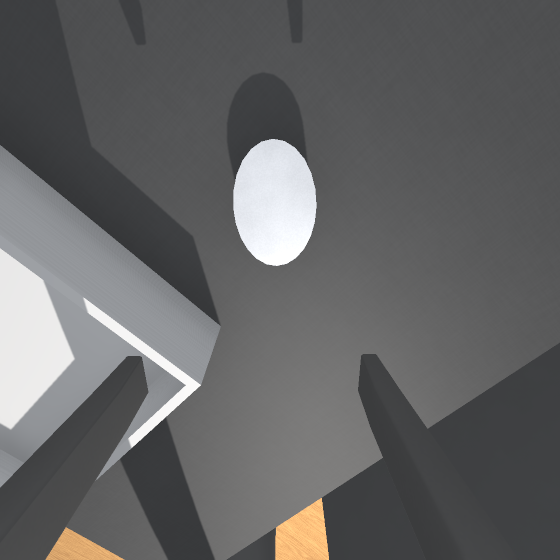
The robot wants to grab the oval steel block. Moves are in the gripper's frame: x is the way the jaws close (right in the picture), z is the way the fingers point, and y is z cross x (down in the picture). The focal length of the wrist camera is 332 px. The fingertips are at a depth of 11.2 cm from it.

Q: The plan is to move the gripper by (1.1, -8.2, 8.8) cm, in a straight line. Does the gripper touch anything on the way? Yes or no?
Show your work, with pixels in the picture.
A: Path of the gripper's tip: (252, 374) to (280, 125)
Height above the table: 12.1 cm to 3.3 cm
Nothing is in the way.
Answer: No
